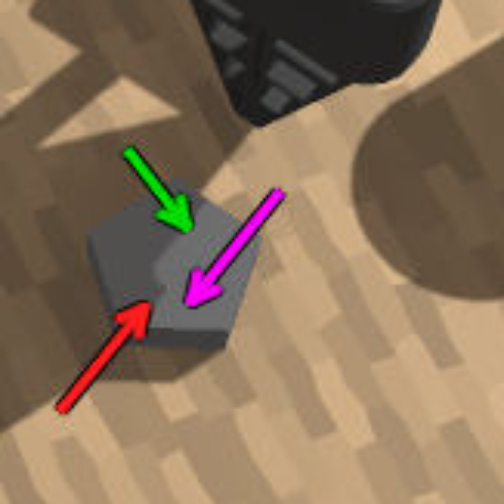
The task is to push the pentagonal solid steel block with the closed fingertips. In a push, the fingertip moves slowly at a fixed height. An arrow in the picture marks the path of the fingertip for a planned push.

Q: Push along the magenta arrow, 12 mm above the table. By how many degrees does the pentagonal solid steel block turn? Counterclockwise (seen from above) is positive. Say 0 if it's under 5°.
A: -30
